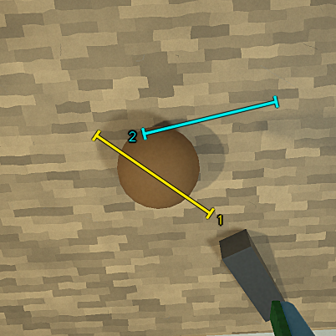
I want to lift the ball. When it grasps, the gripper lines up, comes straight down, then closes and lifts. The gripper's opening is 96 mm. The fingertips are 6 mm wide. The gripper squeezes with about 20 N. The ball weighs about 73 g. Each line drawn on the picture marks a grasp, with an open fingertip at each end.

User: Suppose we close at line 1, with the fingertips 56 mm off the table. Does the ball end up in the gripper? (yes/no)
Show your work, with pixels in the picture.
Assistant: Open fingertips: [96, 135] and [210, 213]
Way in: clear.
The fingers overlap it by 5 mm from their tips.
They meet a corner or a slope.
That's too steep for friction to hold.
Answer: no
